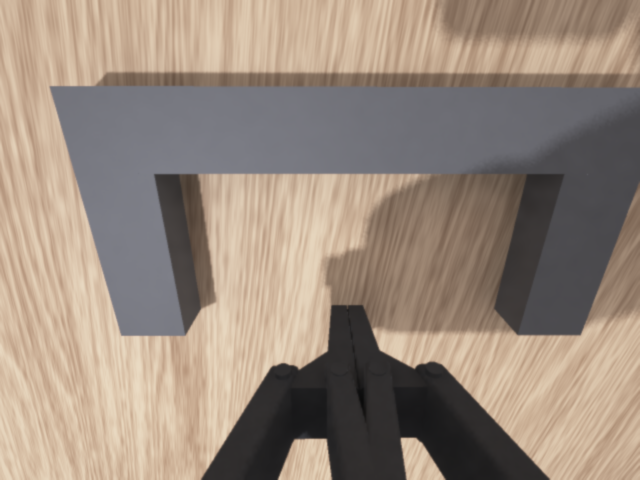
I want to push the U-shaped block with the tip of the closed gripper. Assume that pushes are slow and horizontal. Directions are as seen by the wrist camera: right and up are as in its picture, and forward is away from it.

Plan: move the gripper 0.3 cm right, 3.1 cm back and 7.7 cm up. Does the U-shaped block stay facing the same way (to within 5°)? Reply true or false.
true
